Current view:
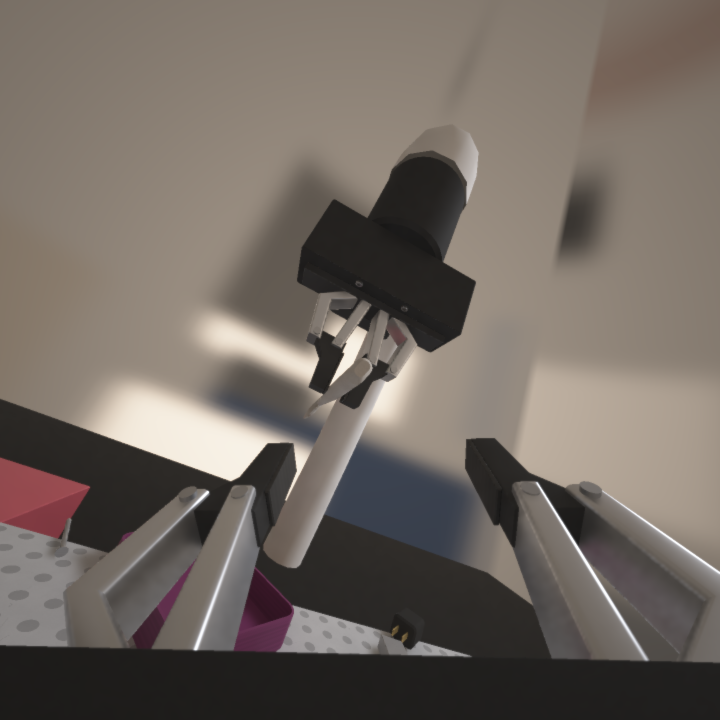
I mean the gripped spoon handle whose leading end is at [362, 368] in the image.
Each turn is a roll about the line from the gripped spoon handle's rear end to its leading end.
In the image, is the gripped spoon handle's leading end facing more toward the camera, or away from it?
toward
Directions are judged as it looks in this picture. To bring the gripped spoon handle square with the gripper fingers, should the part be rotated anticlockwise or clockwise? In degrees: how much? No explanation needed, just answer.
18° anticlockwise
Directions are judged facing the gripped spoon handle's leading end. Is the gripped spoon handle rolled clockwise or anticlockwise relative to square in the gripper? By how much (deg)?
18° clockwise
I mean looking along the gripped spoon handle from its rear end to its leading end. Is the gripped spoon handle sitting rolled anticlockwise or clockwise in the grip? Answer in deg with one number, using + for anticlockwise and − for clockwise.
18
